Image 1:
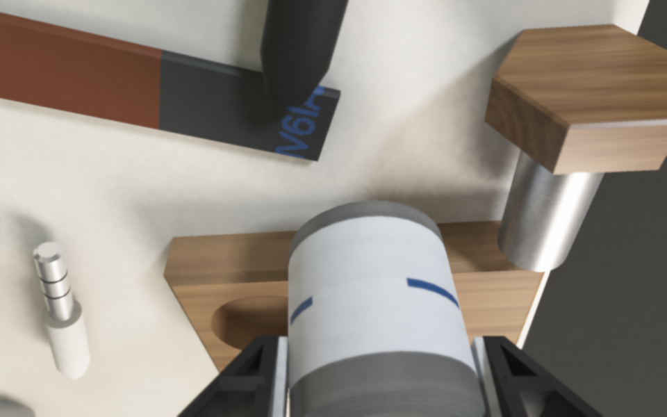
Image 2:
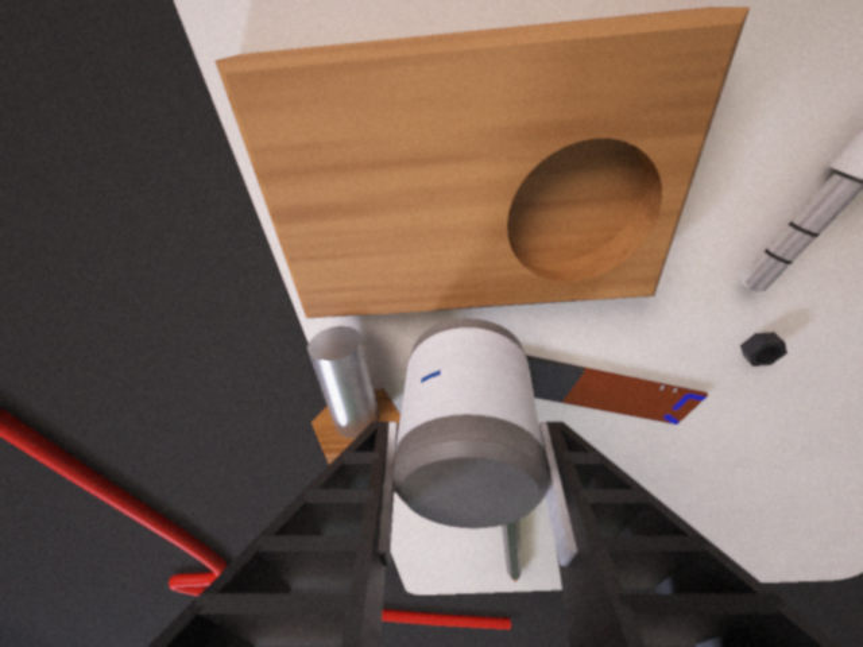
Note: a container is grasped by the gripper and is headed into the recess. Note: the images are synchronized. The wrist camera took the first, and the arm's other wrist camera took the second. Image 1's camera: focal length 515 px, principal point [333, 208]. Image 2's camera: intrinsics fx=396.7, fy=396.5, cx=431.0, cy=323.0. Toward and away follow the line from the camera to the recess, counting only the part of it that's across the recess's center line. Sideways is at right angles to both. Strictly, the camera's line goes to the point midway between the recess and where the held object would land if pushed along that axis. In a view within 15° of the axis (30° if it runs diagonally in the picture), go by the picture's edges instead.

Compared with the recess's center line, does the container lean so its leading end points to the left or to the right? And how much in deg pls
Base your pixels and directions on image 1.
3.5° left
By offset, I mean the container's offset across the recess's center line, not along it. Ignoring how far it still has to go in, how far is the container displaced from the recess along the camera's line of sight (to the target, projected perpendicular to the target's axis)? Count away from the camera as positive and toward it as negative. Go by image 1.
-40 mm
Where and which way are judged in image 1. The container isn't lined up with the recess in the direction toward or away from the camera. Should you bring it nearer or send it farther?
Farther
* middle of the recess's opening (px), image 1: [271, 328]
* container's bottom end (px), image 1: [364, 244]
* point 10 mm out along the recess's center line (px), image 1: [268, 364]
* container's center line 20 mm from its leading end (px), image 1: [375, 334]
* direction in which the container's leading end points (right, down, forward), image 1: [-0.06, -0.75, 0.66]
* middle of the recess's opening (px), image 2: [582, 218]
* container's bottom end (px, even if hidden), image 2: [467, 358]
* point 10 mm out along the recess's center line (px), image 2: [598, 240]
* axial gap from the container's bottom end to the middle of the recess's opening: 2 mm
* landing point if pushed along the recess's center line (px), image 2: [466, 352]
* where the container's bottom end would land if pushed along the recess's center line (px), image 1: [363, 235]
